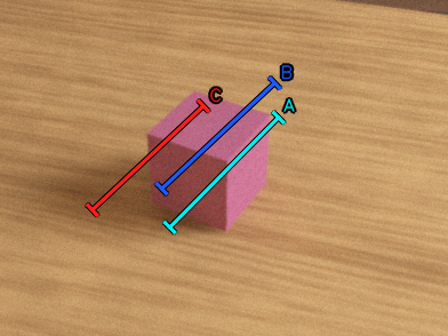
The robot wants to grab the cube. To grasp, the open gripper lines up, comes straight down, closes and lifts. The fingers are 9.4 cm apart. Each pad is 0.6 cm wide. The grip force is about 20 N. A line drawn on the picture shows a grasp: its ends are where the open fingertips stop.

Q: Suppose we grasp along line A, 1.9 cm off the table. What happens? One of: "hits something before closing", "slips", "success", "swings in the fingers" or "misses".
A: success
